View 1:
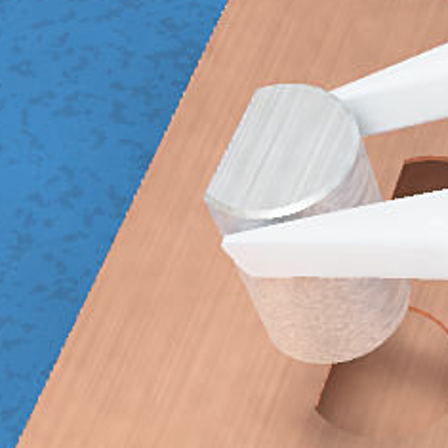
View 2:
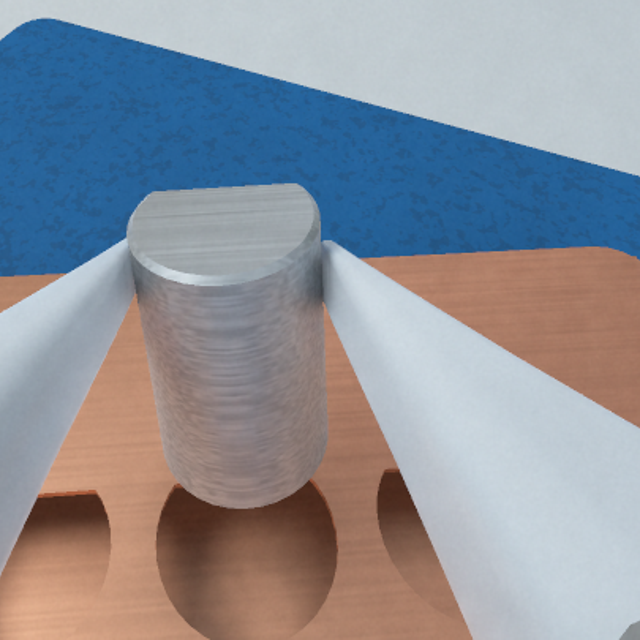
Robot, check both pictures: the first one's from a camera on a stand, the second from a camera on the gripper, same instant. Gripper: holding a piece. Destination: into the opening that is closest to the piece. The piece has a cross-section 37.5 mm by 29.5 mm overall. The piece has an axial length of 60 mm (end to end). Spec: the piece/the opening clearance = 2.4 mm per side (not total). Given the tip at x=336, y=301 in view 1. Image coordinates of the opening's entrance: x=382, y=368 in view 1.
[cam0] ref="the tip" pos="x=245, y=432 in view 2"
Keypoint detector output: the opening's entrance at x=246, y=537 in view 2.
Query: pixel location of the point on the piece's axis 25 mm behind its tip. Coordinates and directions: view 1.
x=311, y=241

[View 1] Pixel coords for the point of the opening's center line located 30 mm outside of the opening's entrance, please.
x=384, y=299

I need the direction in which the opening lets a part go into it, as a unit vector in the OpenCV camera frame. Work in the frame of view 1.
[-0.07, 0.57, 0.82]

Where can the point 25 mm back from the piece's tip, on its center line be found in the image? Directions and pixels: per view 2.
x=236, y=350

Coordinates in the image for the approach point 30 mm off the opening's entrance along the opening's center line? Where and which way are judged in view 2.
x=250, y=475

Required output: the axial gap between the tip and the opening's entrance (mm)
24.0

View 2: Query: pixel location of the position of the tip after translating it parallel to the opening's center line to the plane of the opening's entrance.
x=243, y=483

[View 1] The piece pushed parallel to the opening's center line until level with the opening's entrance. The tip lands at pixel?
x=337, y=357

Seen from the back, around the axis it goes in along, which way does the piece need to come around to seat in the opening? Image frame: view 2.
Counterclockwise

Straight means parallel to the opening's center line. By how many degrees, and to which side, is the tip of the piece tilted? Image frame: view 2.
6° to the right

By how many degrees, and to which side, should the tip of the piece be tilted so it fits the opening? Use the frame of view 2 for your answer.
6° to the left

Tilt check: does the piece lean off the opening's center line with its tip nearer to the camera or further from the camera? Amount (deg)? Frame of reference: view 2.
11 deg nearer

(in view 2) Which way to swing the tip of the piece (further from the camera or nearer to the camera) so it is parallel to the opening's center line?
Further

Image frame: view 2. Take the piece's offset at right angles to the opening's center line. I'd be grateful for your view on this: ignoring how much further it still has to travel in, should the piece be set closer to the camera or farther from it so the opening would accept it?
closer

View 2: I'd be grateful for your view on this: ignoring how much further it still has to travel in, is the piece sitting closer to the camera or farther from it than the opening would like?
farther
